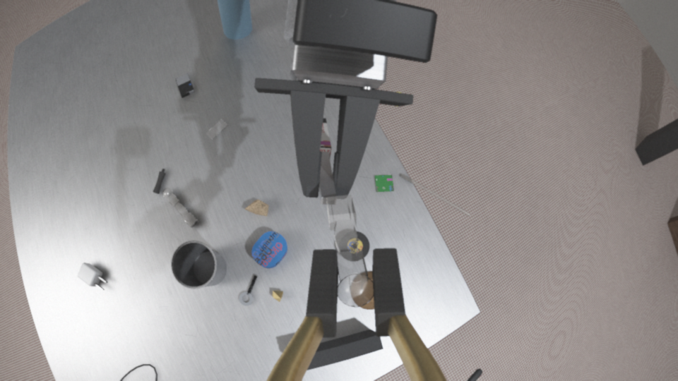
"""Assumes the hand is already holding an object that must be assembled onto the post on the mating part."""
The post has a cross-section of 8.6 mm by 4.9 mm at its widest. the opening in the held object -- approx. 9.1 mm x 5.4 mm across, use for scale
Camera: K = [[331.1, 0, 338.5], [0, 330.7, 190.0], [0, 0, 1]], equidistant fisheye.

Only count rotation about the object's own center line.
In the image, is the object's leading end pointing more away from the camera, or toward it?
Away
